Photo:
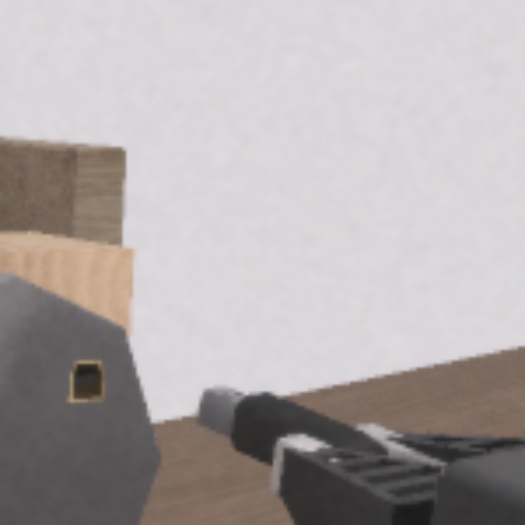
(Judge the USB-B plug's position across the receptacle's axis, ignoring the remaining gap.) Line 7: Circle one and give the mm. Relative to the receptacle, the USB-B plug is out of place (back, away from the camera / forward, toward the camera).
Back, away from the camera, 4.1 mm
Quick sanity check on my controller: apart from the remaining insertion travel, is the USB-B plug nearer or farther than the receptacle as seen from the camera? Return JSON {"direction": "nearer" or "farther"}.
{"direction": "farther"}
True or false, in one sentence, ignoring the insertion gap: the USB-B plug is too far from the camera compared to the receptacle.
True, it is too far from the camera.
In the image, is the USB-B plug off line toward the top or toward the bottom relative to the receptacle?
Toward the top
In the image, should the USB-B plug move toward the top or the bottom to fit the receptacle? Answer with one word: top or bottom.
bottom
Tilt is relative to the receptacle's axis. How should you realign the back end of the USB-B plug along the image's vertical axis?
Tilt it up
